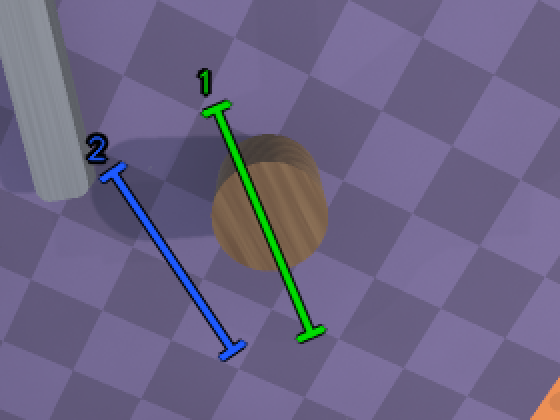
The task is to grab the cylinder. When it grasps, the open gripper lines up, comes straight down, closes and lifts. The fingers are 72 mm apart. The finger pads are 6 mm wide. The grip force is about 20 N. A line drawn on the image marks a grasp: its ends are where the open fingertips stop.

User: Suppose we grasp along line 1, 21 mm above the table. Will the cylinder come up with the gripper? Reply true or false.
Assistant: true
